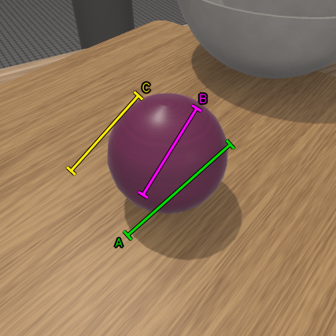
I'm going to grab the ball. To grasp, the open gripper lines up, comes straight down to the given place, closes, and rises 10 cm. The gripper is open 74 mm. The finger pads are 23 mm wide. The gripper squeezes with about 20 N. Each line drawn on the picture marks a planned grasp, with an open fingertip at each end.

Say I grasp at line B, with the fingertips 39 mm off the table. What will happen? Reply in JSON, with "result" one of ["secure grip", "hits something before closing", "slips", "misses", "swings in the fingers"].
{"result": "secure grip"}
